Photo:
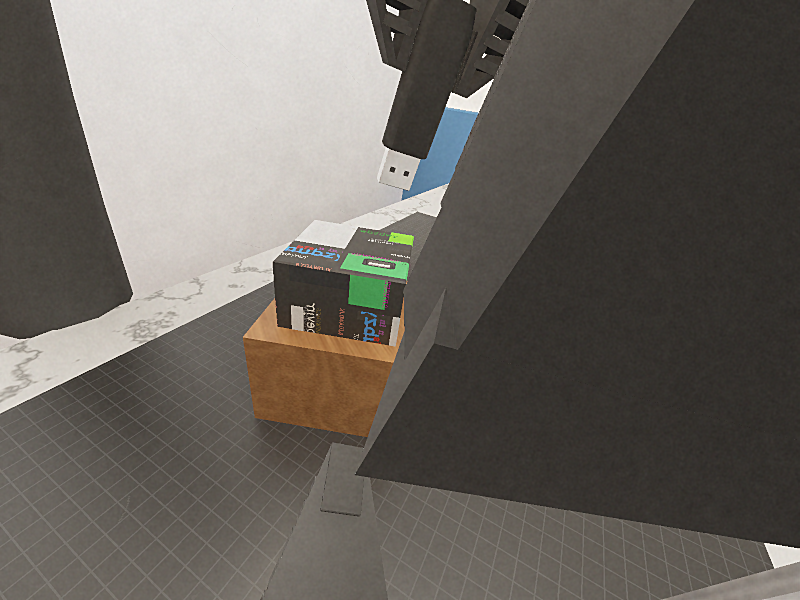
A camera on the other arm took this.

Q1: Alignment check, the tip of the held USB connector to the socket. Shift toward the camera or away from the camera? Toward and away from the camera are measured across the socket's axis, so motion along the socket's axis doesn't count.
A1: away

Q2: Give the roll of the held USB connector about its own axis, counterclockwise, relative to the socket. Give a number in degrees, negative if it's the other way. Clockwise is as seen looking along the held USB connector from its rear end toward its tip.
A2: 20

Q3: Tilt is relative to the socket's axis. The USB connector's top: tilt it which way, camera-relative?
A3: Away from the camera.

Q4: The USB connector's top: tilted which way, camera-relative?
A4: Toward the camera.

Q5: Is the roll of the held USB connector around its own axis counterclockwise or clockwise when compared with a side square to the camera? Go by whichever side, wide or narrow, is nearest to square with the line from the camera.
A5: counterclockwise

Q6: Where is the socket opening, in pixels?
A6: (379, 263)

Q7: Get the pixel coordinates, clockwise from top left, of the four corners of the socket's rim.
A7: (366, 259), (393, 263), (392, 268), (364, 264)

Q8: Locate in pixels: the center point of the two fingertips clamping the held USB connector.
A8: (425, 81)

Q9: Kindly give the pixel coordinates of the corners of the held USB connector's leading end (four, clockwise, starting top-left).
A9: (376, 178), (406, 186), (409, 191), (378, 182)

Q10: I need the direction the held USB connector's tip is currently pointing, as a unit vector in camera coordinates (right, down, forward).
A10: [-0.33, 0.77, 0.54]

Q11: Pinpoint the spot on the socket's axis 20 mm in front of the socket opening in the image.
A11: (384, 220)

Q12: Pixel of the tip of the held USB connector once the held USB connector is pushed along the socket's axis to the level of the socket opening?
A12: (382, 272)

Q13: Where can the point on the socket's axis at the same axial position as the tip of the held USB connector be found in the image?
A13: (388, 179)

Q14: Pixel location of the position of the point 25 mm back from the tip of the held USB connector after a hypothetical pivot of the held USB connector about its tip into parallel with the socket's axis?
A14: (402, 106)
